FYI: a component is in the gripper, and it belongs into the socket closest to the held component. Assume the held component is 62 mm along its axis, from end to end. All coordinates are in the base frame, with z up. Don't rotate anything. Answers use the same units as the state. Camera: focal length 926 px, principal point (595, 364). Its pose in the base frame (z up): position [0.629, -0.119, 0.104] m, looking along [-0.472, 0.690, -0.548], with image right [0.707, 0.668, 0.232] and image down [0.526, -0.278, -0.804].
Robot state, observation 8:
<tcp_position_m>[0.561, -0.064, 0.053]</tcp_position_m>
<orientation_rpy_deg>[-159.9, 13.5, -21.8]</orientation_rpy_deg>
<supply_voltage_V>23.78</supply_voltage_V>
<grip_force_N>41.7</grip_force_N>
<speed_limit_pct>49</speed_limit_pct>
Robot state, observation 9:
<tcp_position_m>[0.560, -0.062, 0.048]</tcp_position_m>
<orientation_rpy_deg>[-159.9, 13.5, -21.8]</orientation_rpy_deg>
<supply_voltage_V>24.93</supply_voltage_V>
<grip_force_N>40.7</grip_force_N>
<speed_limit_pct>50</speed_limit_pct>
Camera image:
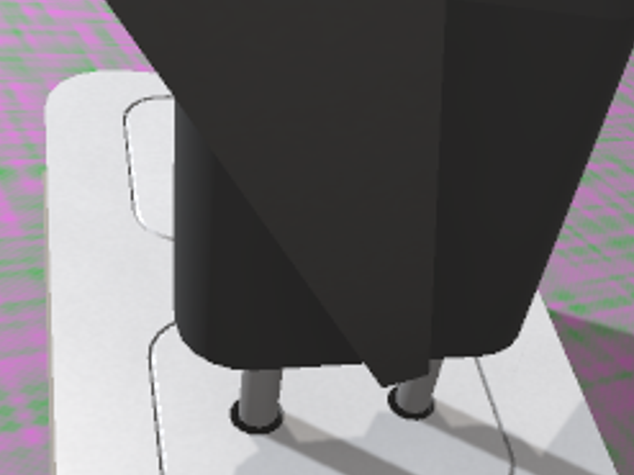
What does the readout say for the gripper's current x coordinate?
0.560
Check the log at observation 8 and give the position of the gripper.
[0.561, -0.064, 0.053]
